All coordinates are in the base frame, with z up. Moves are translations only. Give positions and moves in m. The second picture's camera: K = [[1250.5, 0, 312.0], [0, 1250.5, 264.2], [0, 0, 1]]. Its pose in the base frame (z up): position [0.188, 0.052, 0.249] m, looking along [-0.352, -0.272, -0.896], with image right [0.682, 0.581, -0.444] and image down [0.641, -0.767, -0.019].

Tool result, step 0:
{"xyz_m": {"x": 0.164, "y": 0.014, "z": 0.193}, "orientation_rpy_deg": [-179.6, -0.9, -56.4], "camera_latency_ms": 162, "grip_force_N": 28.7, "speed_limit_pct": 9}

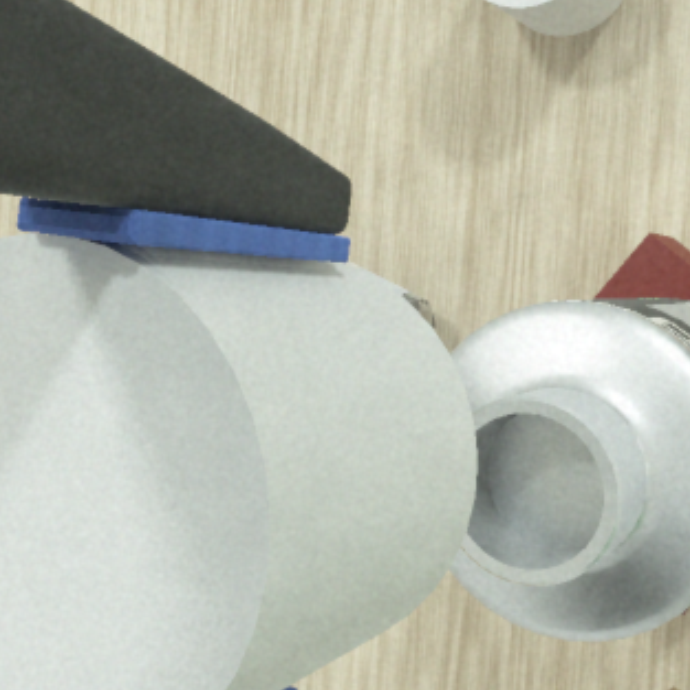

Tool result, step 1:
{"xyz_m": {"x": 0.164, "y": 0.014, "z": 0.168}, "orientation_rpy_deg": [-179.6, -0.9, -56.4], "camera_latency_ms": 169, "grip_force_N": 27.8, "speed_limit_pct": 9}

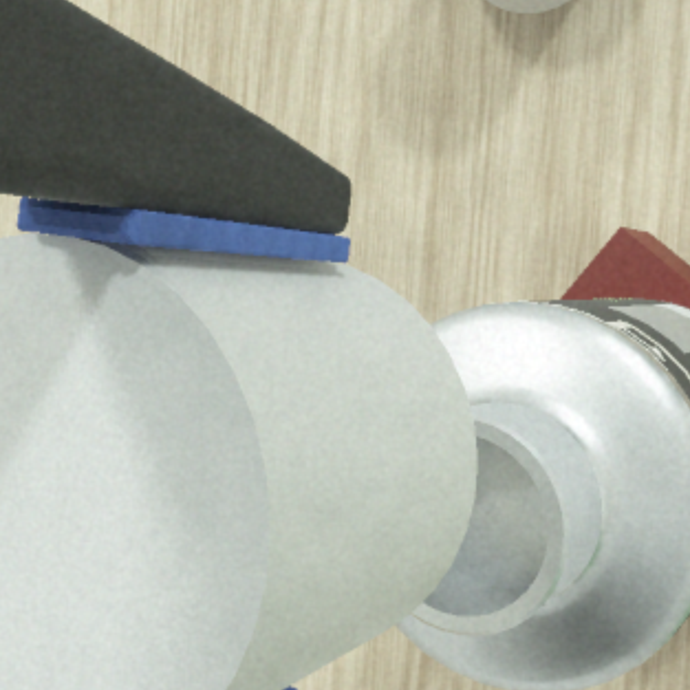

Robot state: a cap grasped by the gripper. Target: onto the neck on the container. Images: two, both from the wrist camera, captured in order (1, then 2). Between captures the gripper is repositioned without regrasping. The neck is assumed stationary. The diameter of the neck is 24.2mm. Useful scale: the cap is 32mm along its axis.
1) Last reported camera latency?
169 ms

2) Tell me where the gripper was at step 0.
{"x": 0.164, "y": 0.014, "z": 0.193}
